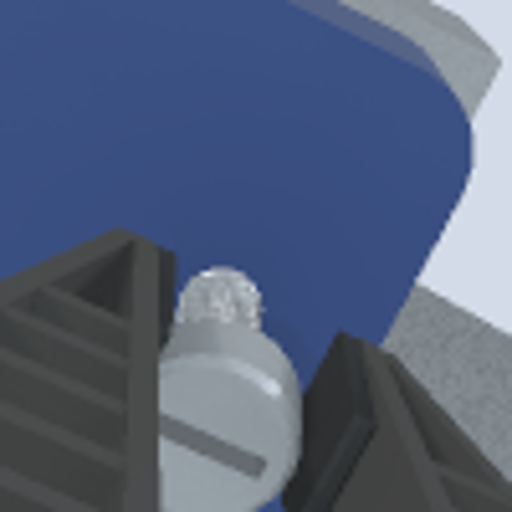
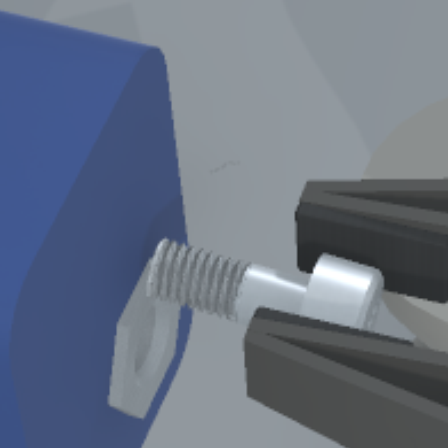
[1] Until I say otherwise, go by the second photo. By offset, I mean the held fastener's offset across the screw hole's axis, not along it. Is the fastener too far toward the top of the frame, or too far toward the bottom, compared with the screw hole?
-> Too far toward the top

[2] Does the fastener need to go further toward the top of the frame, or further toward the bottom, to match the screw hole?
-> Further toward the bottom

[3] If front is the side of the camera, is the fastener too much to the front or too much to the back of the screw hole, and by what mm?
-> Too much to the front, 11.4 mm.

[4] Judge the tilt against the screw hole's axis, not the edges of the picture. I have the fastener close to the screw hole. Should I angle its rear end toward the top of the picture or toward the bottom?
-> Top

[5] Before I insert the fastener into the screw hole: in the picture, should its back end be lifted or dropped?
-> Lifted

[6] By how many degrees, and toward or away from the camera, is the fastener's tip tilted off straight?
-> 7 degrees, toward the camera.

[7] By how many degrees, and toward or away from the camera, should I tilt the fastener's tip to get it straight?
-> 7 degrees, away from the camera.

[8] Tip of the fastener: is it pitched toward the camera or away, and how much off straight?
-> Toward, 7°
